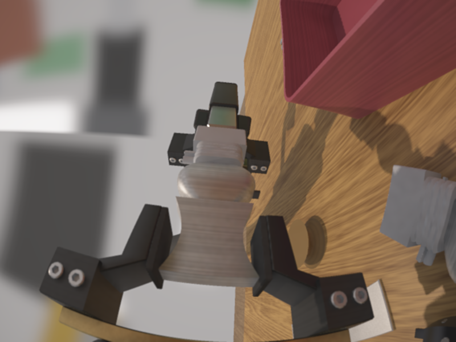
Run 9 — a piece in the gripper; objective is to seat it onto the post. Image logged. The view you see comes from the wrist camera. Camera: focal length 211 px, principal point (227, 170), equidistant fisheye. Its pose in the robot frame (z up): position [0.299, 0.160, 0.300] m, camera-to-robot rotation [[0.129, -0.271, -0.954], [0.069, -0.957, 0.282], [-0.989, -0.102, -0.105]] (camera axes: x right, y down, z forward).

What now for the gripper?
It's lined up and straight, so guide it straight on.

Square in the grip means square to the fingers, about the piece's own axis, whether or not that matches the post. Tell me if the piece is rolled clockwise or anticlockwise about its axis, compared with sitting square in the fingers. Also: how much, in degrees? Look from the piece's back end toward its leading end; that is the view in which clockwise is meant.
0 deg

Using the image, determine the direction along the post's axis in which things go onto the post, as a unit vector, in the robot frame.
[-0.56, 0.83, -0.04]

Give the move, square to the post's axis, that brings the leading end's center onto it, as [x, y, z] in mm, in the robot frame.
[0.2, 0.1, -0.2]
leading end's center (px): (220, 137)
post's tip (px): (221, 129)
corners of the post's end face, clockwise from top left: (209, 126), (234, 128), (234, 132), (208, 130)
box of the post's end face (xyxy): [208, 126, 234, 132]
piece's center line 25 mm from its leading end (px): (218, 161)
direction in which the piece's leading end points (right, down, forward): [0.02, -0.64, 0.77]
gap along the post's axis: 11 mm
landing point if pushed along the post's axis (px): (221, 129)
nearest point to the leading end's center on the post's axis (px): (220, 137)
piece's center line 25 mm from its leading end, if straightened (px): (218, 161)
